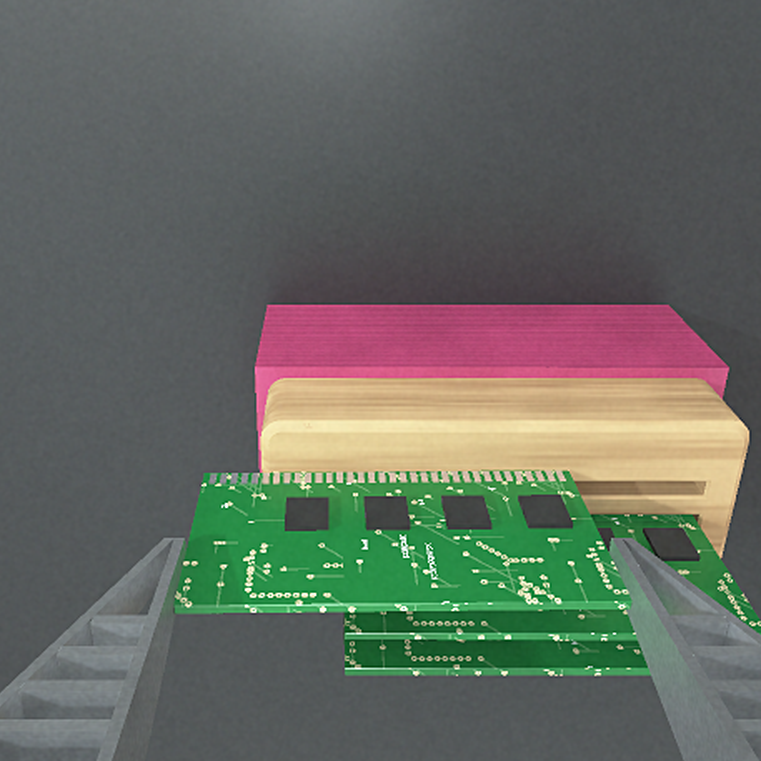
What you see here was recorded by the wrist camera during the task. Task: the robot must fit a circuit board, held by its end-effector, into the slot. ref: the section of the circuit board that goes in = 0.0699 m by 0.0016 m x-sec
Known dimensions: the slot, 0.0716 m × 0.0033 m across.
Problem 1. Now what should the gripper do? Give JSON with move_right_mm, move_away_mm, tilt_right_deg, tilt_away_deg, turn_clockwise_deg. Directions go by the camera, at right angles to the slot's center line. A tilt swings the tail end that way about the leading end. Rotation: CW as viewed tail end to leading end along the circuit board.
{"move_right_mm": 24.9, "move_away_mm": 10.4, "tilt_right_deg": -1, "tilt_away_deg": 0, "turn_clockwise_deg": 0}
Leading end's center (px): (386, 474)
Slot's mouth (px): (522, 490)
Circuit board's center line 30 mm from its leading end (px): (399, 576)
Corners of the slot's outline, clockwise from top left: (339, 482), (707, 482), (704, 497), (339, 497)
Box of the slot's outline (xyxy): [339, 482, 707, 497]
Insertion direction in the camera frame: [0.00, -0.42, 0.91]
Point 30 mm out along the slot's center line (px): (559, 594)

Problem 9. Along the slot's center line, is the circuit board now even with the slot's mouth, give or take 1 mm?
Yes
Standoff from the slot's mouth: 0.7 mm
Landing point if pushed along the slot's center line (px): (386, 472)
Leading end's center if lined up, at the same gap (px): (523, 491)
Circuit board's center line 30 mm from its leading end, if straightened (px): (396, 577)
